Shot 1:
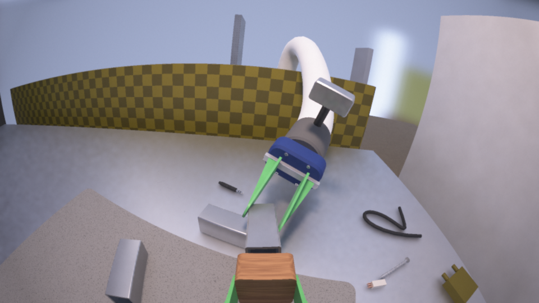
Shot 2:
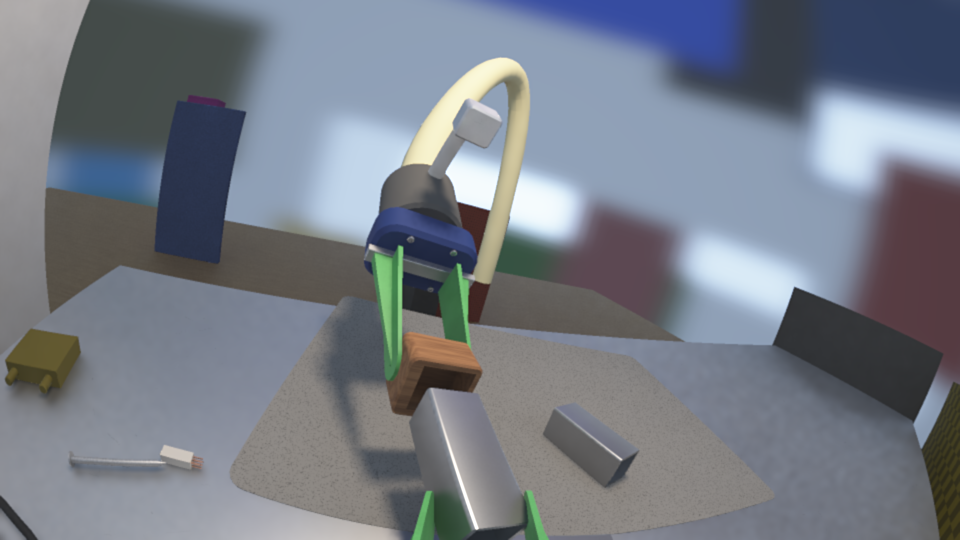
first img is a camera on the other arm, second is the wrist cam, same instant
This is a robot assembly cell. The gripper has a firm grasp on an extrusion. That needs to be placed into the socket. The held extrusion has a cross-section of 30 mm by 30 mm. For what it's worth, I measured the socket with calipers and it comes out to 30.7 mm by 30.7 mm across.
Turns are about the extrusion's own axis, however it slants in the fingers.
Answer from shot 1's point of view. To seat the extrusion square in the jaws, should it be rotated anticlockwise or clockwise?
Clockwise
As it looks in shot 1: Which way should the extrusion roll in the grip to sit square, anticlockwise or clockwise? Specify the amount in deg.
Clockwise, 27.8°
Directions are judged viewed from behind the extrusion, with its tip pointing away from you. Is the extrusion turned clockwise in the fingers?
Yes
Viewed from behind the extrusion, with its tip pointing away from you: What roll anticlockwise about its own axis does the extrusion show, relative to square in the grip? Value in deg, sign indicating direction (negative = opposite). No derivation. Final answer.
-27.8
